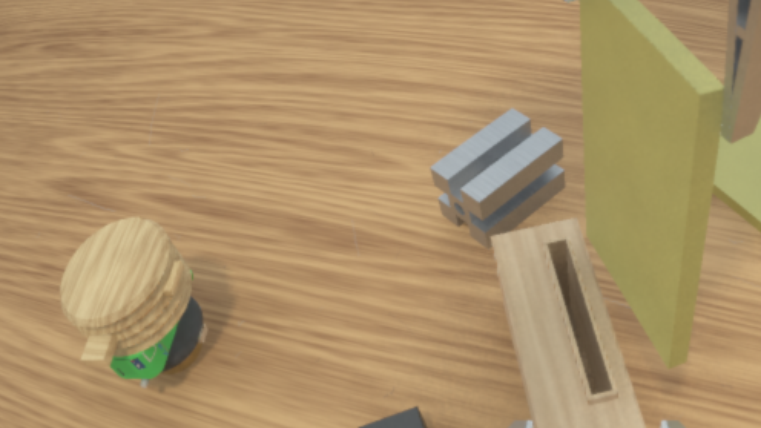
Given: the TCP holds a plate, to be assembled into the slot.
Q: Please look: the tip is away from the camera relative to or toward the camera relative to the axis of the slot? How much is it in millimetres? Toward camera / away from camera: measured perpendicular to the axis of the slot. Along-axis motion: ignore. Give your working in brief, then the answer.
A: Tip at (633, 294), slot at (577, 312)
Gap along the axis ≈ 4.7 mm
Pushed straight in, it lands at (632, 303)
Its miss has a component of 8.9 px away from the camera
Scale that way ≈ 2.63 px/mm
Offset = 8.9 / 2.63 = 3.4 mm
Answer: away, 3.4 mm

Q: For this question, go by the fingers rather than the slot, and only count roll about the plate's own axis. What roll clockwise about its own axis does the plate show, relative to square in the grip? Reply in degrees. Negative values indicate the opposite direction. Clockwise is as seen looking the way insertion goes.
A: 9

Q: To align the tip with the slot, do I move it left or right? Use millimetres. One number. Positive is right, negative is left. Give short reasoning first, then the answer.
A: Tip at (633, 294), slot at (577, 312)
Gap along the axis ≈ 4.7 mm
Pushed straight in, it lands at (632, 303)
Its miss has a component of 55.1 px right
Scale that way ≈ 3.16 px/mm
Offset = 55.1 / 3.16 = 17.4 mm
Answer: -17.4

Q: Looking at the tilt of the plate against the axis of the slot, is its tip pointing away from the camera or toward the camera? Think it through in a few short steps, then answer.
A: If it were straight, the plate would be seen about 35° from end-on
It's seen about 39° from end-on
Its upper end leans 39 - 35 = 4° away from the camera, so its tip points toward the camera
Answer: toward

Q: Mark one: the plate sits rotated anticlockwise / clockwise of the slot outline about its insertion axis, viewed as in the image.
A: anticlockwise

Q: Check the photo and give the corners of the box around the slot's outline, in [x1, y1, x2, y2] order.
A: [546, 239, 613, 395]

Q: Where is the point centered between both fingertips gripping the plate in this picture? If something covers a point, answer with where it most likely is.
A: (647, 55)

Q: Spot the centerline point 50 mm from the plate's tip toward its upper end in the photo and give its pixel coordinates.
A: (638, 176)

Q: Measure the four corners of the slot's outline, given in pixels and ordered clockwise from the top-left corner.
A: (546, 243), (565, 239), (613, 390), (591, 395)

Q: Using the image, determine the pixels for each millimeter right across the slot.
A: 3.2

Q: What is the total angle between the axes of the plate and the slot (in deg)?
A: 4 degrees
